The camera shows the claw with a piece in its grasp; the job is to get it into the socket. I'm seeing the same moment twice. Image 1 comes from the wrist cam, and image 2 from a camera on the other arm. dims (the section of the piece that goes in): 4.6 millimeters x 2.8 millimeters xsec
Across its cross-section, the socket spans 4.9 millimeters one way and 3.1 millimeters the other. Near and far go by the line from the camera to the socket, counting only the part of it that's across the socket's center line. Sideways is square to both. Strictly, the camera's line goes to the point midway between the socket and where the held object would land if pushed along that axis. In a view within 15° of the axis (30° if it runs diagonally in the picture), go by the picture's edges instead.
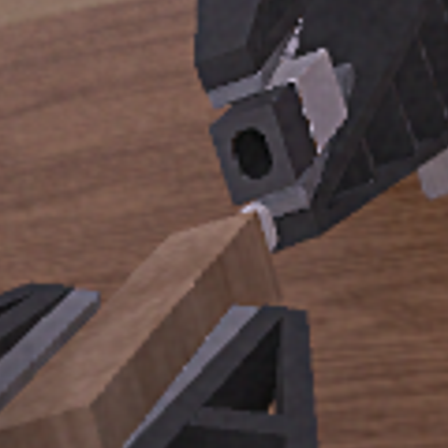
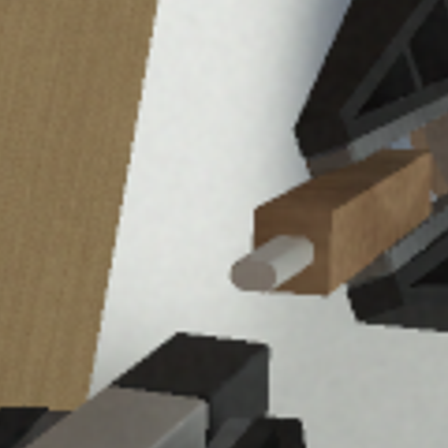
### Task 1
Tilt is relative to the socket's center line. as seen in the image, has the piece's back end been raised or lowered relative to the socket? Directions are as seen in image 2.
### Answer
it's been lowered.
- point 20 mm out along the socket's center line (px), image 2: (329, 283)
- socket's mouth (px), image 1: (252, 155)
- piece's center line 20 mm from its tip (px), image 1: (164, 341)
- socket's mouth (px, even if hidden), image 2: (220, 378)
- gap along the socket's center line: 12.3 mm
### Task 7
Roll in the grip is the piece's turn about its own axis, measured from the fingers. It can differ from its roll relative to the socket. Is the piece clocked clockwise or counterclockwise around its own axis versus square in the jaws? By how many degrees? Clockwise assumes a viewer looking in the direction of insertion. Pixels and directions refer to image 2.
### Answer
22° counterclockwise
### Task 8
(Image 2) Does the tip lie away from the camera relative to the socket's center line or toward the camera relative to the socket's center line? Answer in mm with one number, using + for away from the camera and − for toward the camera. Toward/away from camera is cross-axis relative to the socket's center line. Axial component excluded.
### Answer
0.8
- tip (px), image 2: (253, 276)
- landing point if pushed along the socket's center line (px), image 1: (295, 182)
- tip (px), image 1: (259, 228)
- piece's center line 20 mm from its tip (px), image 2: (341, 219)
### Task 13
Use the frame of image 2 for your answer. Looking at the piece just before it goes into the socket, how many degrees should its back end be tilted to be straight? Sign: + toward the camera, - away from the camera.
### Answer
+4°
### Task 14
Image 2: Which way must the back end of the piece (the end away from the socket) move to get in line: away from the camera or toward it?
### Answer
Toward it
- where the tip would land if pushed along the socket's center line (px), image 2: (177, 333)
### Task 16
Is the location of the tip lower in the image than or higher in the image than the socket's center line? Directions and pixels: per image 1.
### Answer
lower
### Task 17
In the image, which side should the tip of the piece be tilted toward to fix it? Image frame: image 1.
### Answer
Left
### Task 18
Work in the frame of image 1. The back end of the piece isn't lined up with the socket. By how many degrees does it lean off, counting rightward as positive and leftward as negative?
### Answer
-4°
